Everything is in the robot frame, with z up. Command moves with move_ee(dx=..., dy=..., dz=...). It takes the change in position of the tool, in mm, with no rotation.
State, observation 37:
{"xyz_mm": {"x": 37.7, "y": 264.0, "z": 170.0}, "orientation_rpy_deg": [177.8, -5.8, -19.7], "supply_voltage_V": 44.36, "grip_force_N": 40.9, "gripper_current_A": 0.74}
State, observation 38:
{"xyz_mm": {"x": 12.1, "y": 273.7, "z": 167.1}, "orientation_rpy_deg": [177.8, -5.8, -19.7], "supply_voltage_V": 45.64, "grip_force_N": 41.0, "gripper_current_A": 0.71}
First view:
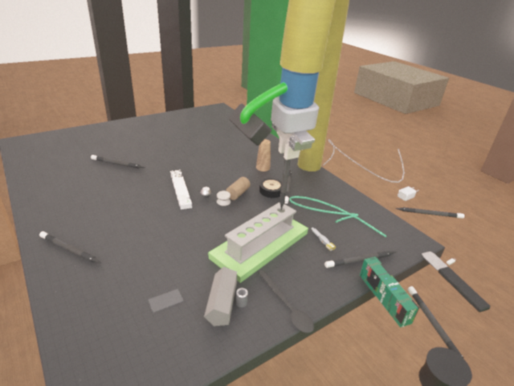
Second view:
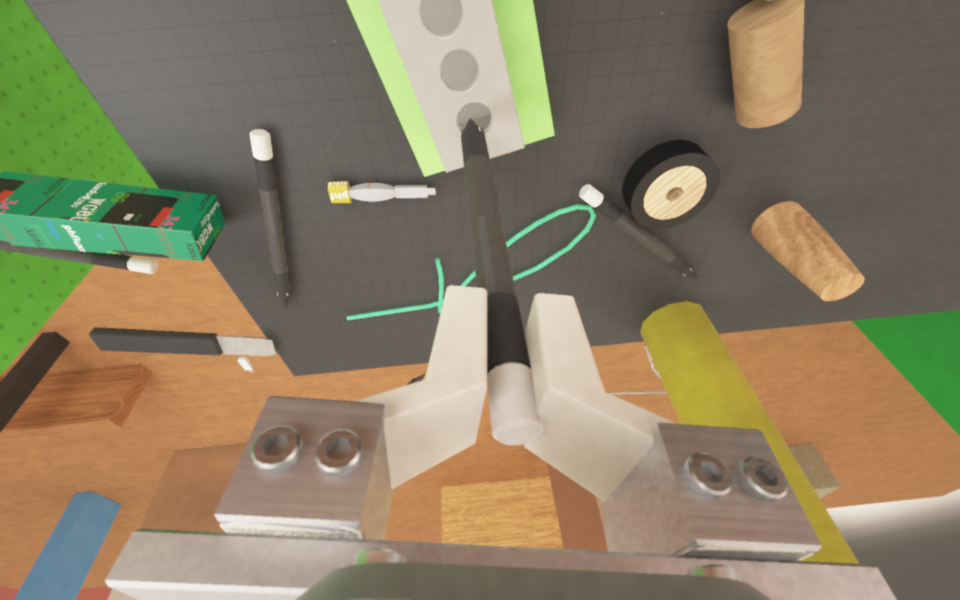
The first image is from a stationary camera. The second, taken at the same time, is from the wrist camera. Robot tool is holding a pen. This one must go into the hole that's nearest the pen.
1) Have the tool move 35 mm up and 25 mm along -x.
move_ee(dx=-25.0, dy=0.0, dz=35.0)

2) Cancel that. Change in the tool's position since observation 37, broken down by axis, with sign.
{"x": -25.6, "y": 9.7, "z": -2.9}
